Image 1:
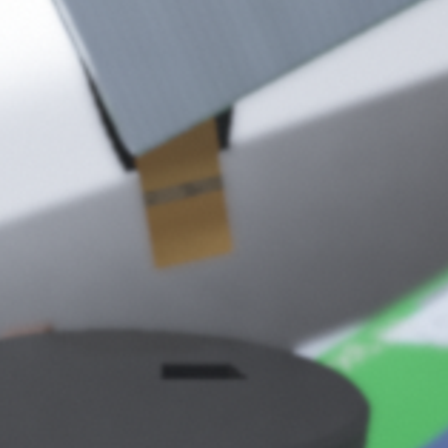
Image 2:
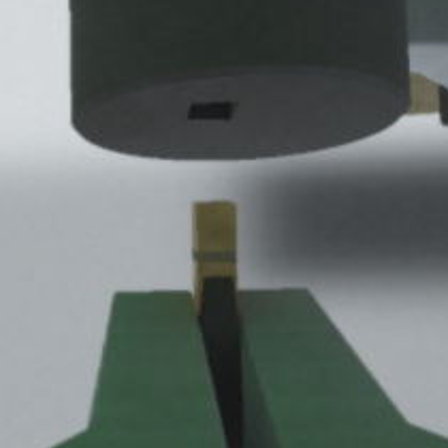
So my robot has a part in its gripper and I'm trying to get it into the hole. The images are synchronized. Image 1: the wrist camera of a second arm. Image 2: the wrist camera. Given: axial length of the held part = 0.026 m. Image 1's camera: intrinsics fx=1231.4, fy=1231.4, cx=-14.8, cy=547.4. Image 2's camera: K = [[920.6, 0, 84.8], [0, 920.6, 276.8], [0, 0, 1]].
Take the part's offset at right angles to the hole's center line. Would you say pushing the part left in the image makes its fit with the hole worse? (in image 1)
Yes
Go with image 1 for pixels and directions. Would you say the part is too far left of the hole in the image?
Yes
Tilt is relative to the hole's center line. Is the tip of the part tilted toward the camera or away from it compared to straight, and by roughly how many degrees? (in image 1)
Away from the camera, 2.9°
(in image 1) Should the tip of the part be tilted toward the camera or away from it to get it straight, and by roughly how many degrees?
Toward the camera, 2.9°
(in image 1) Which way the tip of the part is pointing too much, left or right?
It points too much to the right.
